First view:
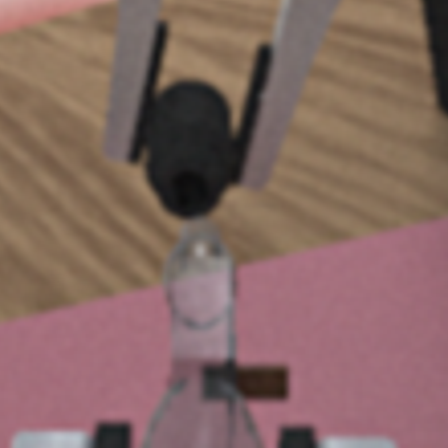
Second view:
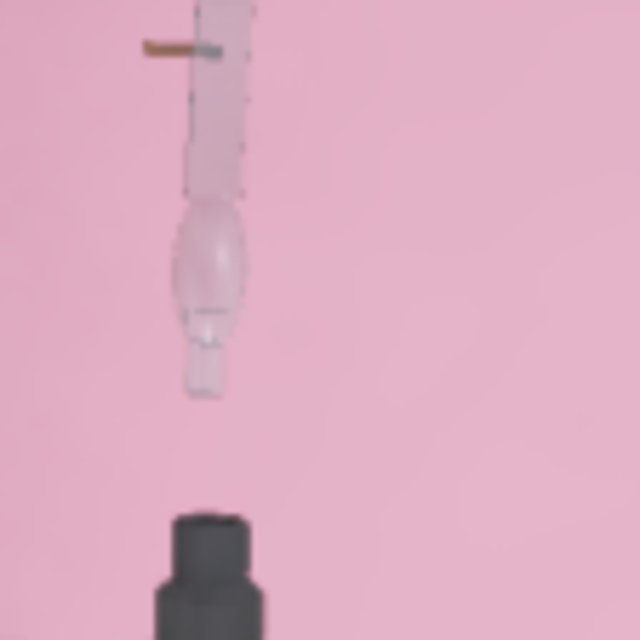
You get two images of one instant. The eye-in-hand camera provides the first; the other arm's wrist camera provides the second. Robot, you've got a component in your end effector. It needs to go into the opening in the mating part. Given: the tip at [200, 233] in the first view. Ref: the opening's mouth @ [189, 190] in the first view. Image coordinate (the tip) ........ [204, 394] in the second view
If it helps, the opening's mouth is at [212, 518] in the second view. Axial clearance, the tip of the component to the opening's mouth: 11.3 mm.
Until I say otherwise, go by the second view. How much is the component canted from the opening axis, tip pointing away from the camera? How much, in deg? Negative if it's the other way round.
1
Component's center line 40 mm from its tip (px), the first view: [201, 439]
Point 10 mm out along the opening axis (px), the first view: [188, 227]
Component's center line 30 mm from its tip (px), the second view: [221, 62]
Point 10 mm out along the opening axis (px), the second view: [215, 409]
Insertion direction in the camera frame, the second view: [-0.06, 0.99, 0.10]
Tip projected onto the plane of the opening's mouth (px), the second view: [199, 517]
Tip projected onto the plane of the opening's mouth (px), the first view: [199, 191]
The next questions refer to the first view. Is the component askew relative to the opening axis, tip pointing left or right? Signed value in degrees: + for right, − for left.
0
